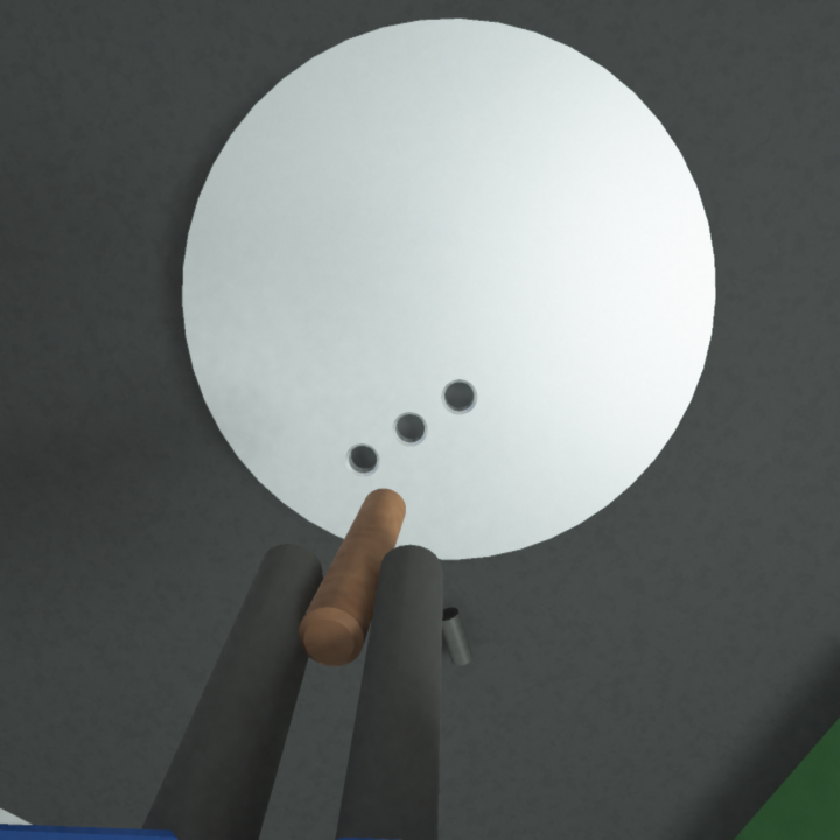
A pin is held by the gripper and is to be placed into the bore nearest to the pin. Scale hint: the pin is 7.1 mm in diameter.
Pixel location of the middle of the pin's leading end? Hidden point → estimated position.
(385,506)
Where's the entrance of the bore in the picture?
(410,429)
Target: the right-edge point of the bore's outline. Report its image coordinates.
(424,429)
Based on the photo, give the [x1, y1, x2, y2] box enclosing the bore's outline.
[395, 415, 424, 443]
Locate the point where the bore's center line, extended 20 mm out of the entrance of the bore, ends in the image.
(404,451)
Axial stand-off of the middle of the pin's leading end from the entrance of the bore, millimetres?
64.9 mm
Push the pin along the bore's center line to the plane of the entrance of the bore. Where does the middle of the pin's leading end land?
(411,413)
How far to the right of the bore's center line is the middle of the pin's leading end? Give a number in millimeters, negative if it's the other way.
0.4
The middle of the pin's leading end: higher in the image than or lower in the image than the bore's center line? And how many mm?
Higher, 4.2 mm
